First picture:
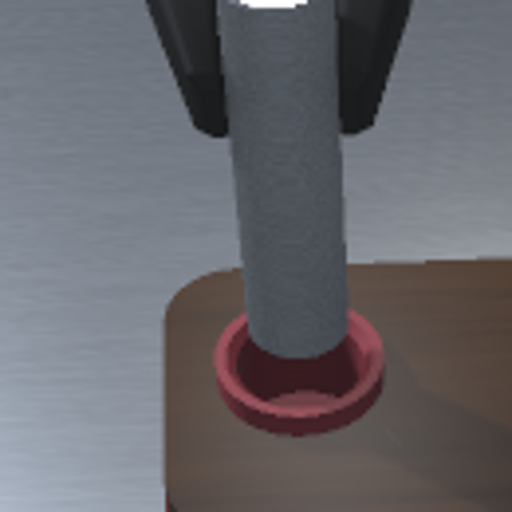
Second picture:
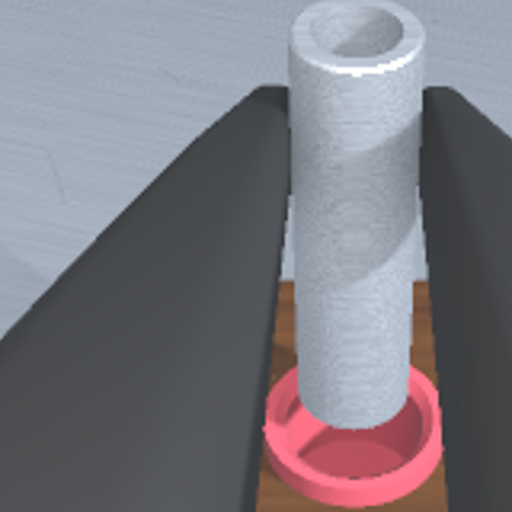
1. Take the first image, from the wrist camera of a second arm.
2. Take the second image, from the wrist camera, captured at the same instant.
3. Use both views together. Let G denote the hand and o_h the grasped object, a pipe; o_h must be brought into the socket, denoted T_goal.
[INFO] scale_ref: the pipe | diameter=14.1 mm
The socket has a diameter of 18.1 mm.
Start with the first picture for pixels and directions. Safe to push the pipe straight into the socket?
Yes. It's lined up and straight, so push it straight in.
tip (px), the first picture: (298, 322)
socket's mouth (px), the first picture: (299, 355)
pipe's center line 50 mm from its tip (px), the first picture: (276, 12)
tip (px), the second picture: (353, 387)
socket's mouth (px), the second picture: (354, 417)
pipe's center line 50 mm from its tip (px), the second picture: (356, 72)
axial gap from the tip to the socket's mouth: 6.2 mm
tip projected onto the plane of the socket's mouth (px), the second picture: (352, 417)
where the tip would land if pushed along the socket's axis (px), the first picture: (300, 355)
